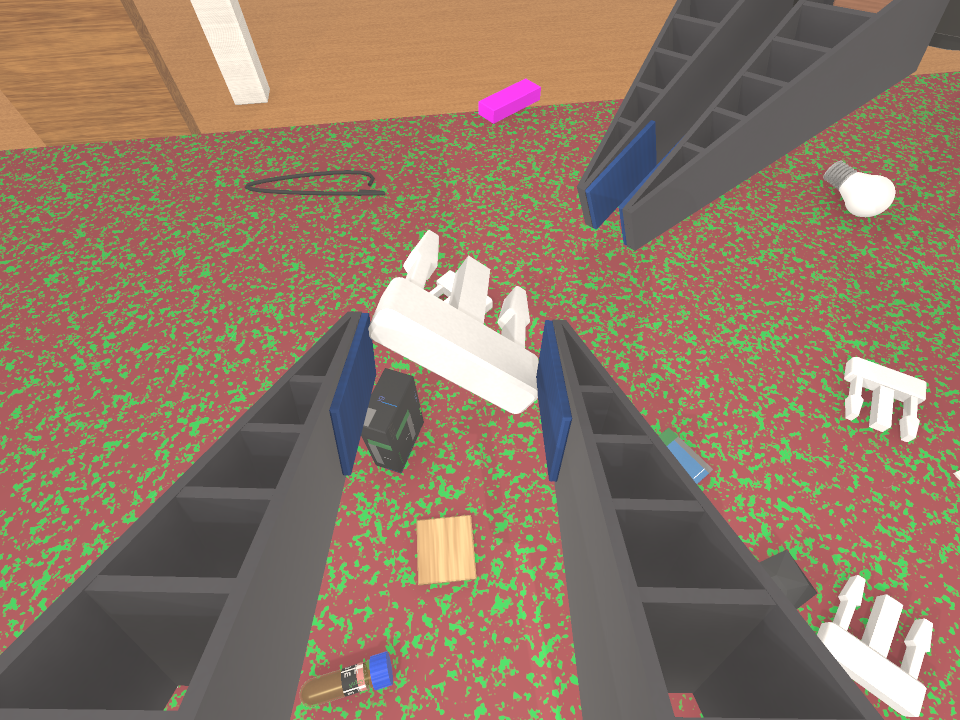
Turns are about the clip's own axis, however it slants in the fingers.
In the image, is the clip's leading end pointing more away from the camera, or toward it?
away
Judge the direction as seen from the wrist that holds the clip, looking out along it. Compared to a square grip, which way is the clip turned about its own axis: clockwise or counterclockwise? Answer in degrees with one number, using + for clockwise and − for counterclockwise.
31
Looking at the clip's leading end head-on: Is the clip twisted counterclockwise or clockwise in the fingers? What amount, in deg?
31° counterclockwise
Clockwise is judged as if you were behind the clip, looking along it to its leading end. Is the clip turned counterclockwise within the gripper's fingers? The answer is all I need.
no
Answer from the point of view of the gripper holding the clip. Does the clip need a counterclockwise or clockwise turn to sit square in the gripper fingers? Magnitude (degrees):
31° counterclockwise
